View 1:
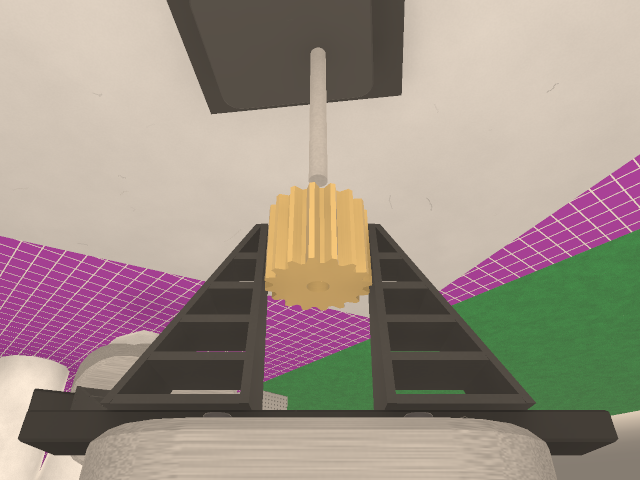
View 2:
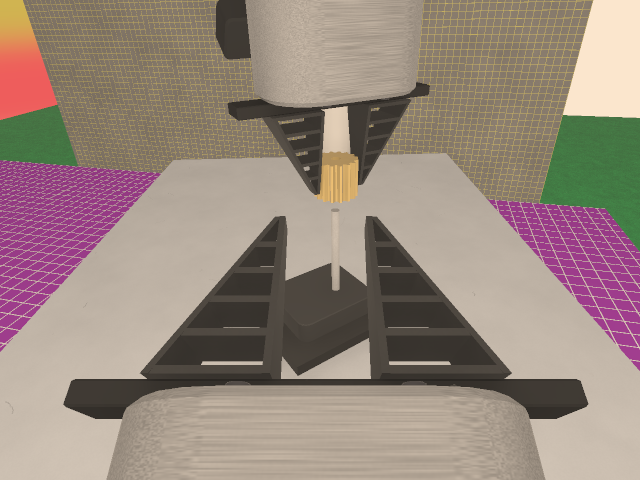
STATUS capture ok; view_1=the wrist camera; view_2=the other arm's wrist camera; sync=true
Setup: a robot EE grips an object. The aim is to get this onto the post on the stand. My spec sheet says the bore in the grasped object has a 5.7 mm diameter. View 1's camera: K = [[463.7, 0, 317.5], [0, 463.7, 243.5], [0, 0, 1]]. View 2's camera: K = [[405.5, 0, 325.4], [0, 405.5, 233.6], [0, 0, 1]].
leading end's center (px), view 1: (318, 214)
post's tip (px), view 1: (318, 180)
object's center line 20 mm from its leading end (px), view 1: (318, 277)
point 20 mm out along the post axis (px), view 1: (318, 237)
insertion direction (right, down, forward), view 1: [0.00, -0.83, 0.56]
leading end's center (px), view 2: (335, 193)
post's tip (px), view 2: (335, 210)
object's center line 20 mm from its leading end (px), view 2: (335, 162)
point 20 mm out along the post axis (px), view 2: (335, 180)
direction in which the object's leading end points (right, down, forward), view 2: [0.02, 0.87, 0.49]
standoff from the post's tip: 12 mm
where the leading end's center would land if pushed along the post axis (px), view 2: (335, 210)
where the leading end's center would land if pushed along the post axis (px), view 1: (318, 183)
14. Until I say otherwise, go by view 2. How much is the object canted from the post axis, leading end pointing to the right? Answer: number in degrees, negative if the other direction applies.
0.0
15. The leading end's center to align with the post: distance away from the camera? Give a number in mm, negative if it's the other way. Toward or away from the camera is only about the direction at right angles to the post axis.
1
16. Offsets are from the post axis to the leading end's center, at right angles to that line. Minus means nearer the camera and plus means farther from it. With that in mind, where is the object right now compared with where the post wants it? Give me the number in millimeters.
-1 mm
